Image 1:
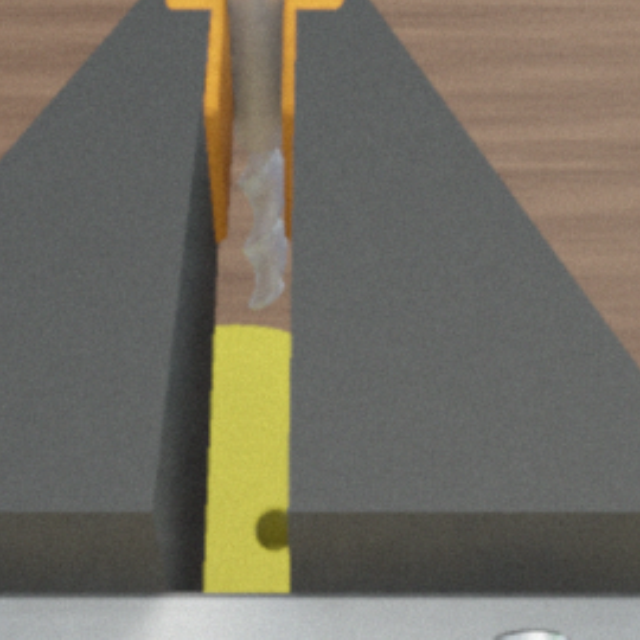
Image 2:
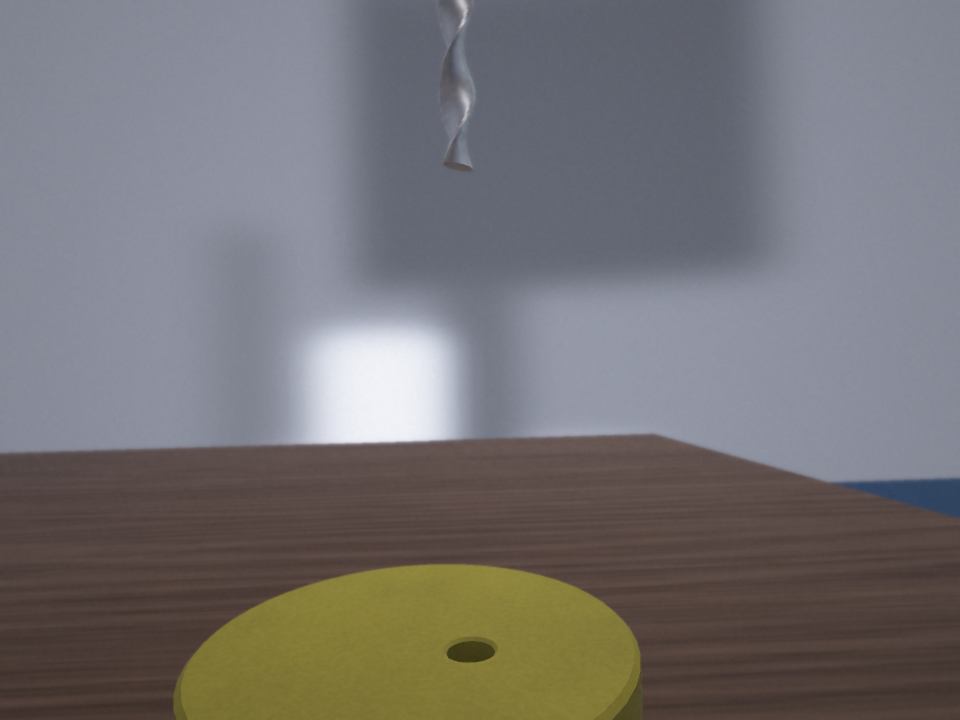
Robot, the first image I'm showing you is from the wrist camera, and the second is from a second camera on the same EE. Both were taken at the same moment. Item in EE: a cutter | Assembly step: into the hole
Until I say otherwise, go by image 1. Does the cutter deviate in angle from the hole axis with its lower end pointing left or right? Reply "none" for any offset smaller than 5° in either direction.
none
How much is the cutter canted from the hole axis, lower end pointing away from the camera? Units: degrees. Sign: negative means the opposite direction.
0
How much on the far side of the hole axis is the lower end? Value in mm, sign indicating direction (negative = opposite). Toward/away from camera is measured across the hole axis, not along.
3.2
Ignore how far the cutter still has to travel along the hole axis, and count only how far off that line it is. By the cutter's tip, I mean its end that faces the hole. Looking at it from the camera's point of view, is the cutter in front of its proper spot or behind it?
behind
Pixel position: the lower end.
[266, 295]
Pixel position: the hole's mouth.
[274, 529]
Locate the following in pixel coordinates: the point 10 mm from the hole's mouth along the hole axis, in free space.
[273, 503]
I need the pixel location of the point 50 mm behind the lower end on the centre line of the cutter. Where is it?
[256, 17]
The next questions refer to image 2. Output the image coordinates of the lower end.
[458, 166]
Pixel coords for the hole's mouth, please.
[470, 648]
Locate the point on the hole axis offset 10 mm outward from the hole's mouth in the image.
[468, 570]
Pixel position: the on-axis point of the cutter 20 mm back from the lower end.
[455, 25]
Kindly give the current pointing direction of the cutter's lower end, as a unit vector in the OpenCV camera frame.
[0.02, 1.00, -0.03]
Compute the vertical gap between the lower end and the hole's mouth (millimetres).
64.0 mm
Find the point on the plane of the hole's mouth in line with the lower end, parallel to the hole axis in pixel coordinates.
[470, 637]
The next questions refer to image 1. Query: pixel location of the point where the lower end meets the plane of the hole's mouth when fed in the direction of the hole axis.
[275, 507]
